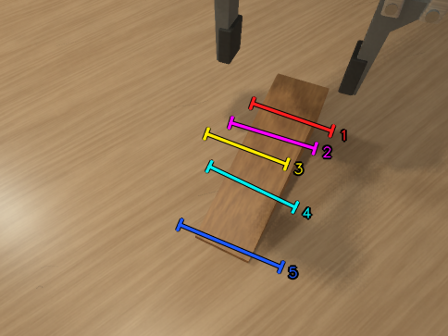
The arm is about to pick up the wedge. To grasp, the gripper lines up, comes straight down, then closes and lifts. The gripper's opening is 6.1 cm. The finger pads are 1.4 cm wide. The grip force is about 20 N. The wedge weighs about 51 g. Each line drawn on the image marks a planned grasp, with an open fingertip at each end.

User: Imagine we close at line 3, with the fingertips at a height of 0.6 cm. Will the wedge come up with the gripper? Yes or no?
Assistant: No
